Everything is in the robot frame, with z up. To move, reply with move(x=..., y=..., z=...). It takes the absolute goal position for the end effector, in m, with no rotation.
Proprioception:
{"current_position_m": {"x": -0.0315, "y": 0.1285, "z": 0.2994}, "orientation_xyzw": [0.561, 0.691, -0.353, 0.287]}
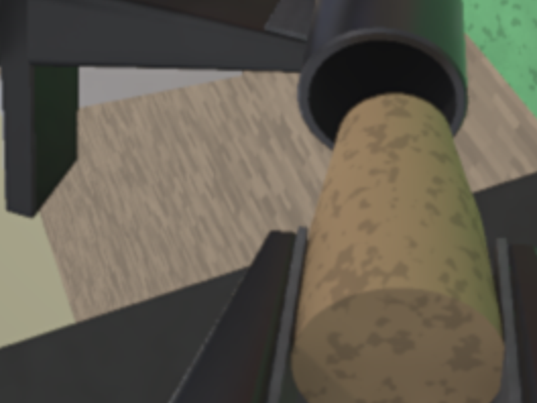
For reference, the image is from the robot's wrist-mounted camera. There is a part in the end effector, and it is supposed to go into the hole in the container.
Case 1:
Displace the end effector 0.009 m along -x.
move(x=-0.0405, y=0.1285, z=0.2994)
